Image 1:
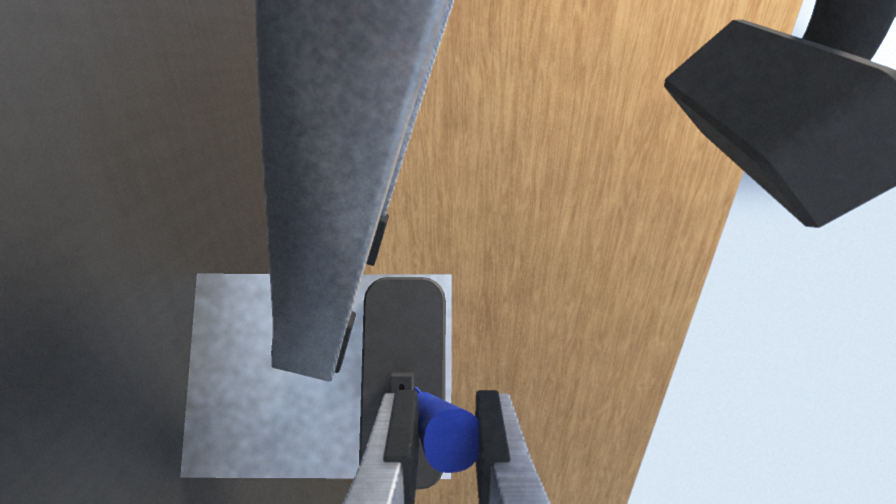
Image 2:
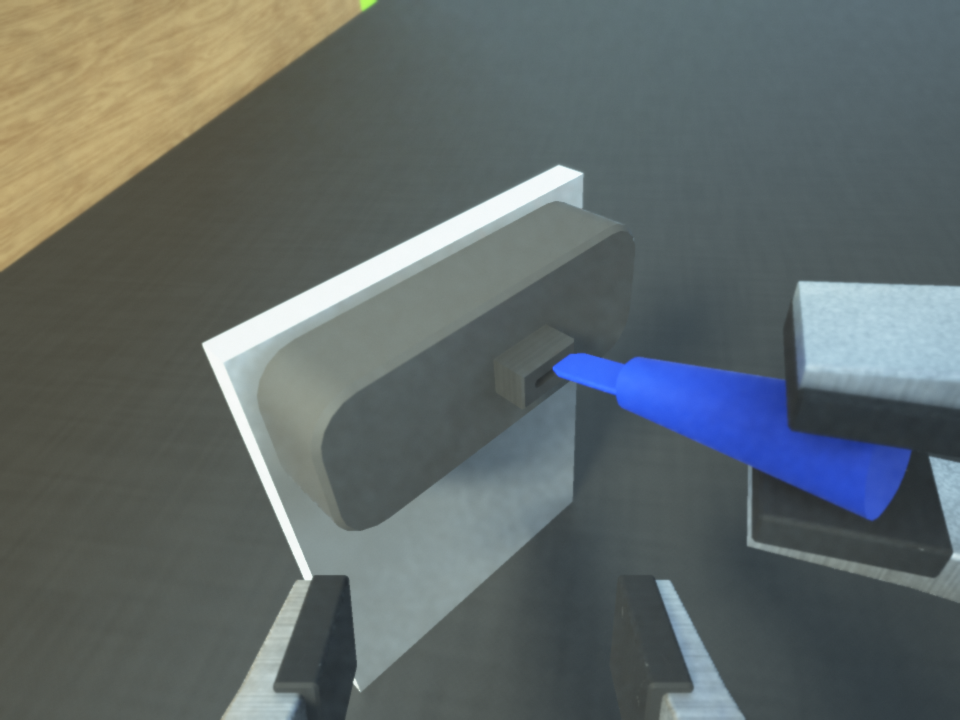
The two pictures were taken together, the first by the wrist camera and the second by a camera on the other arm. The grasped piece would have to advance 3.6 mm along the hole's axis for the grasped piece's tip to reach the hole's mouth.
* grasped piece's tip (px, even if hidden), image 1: [414, 396]
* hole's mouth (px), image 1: [401, 395]
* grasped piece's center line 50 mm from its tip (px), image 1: [445, 431]
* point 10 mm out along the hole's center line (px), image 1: [398, 400]
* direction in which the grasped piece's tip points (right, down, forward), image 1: [-0.25, 0.12, 0.96]
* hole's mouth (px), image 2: [549, 374]
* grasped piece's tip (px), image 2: [562, 362]
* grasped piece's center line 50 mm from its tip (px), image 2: [825, 440]
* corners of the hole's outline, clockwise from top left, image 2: [535, 381], [564, 360], [564, 368], [535, 389]
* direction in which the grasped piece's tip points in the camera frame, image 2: [-0.65, -0.22, 0.73]
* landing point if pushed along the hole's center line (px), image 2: [548, 354]
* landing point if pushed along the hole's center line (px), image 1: [415, 394]
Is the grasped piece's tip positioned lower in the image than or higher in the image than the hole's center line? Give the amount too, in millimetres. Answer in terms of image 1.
higher, 0.4 mm
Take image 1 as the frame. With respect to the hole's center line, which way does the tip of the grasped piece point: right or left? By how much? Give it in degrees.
left, 15°
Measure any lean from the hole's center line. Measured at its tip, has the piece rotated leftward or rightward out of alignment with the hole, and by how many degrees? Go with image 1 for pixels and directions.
Leftward, 15°
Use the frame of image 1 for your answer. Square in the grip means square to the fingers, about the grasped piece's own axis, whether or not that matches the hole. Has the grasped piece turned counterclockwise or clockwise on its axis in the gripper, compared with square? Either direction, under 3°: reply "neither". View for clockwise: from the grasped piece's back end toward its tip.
neither
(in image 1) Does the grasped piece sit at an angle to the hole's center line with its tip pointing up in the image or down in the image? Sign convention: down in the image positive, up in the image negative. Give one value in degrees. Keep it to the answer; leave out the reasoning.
0
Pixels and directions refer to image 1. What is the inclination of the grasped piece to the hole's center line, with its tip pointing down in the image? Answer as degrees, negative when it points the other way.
0
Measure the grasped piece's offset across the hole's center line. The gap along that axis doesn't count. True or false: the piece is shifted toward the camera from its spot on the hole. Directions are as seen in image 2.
True
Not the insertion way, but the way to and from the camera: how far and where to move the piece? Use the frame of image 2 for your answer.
4.5 mm farther from the camera
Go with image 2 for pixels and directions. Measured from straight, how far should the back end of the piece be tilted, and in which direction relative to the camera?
11°, away from the camera
